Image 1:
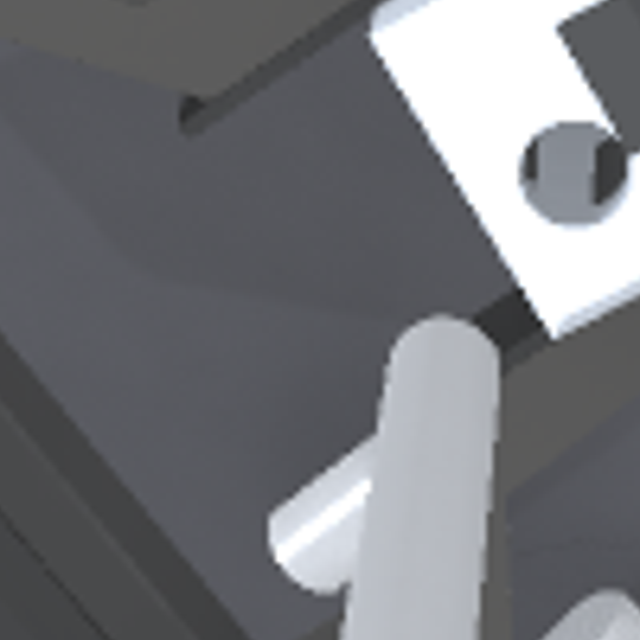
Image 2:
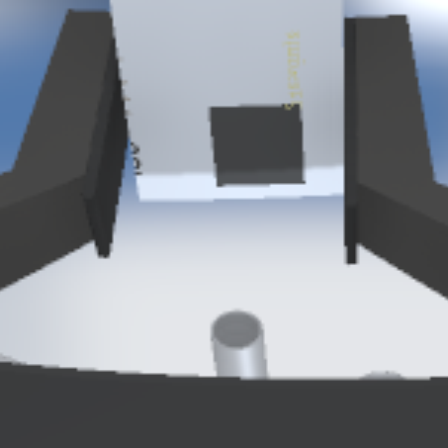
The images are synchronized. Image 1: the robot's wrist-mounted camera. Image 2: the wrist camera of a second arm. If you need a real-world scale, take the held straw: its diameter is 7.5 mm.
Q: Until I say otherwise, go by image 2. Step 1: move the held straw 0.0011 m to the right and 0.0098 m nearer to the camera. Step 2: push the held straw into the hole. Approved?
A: Not yet. That move goes the wrong way. Move the held straw 0.0011 m to the right and 0.0098 m further from the camera. Then push it straight in.
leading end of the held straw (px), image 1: [444, 369]
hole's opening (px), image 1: [575, 174]
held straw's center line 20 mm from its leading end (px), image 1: [427, 500]
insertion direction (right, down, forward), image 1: [0.00, -0.50, 0.86]
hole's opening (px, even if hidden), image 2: [226, 165]
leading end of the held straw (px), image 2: [236, 330]
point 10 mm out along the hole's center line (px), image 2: [231, 216]
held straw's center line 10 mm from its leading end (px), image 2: [241, 370]
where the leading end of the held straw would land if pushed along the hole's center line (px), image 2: [223, 216]
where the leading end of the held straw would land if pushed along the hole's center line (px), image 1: [461, 240]
